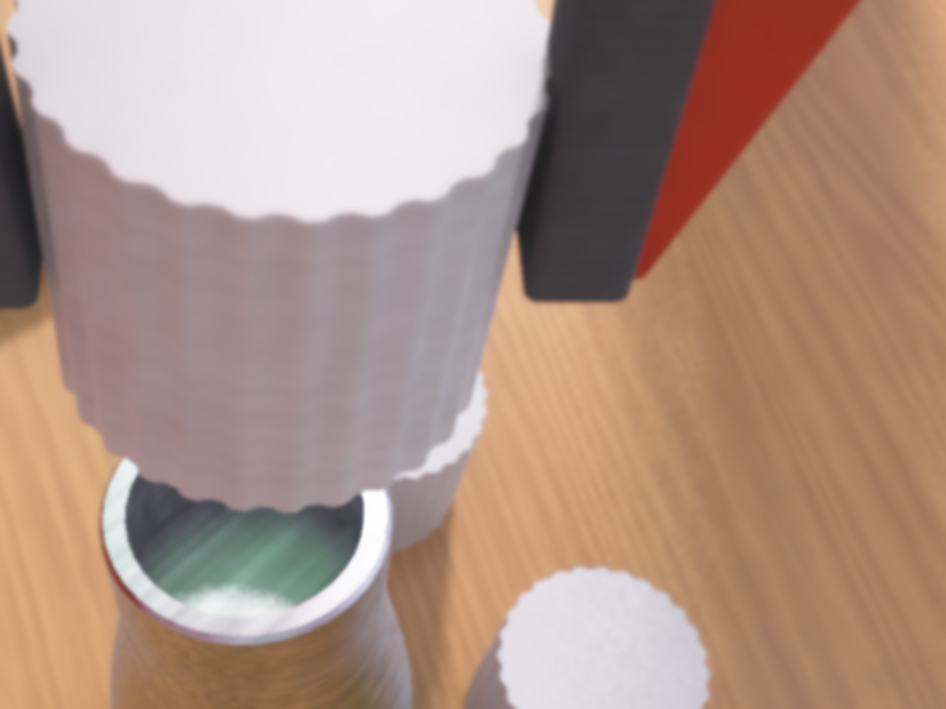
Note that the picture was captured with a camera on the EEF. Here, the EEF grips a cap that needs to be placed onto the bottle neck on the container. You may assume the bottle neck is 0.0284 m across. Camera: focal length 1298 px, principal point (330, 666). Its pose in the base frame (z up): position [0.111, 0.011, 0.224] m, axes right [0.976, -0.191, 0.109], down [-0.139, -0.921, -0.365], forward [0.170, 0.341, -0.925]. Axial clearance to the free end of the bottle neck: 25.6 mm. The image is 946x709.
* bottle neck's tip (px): (245, 512)
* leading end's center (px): (270, 341)
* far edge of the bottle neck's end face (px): (238, 400)
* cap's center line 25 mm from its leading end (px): (284, 57)
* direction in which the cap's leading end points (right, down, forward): [-0.07, 0.48, 0.87]
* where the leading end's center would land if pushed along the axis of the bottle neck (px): (279, 522)
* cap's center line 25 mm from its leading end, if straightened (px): (256, 64)
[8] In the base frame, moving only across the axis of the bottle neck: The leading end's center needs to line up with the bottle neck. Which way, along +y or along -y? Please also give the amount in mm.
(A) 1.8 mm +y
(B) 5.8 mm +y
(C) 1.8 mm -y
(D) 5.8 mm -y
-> A
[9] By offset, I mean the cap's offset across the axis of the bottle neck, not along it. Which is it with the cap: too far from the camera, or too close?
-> Too close to the camera, 1.4 mm.
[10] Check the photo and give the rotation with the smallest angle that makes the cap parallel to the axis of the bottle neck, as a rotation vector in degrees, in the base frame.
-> [1, -4, 1]
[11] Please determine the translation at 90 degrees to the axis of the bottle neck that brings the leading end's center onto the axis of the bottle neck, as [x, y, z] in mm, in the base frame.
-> [-3.0, 1.8, -0.5]
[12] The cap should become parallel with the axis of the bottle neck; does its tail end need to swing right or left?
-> left
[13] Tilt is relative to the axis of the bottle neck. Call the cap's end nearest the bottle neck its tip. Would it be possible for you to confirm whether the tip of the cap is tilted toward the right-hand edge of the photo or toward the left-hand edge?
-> It is tilted toward the left-hand edge.
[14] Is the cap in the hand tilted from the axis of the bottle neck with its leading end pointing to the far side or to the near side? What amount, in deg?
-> near side, 1°
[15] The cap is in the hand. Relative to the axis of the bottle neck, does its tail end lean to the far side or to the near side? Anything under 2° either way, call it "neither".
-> neither
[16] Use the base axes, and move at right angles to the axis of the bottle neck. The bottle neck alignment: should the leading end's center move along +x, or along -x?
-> -x
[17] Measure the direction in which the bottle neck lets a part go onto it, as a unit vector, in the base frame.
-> [0.08, -0.12, -0.99]
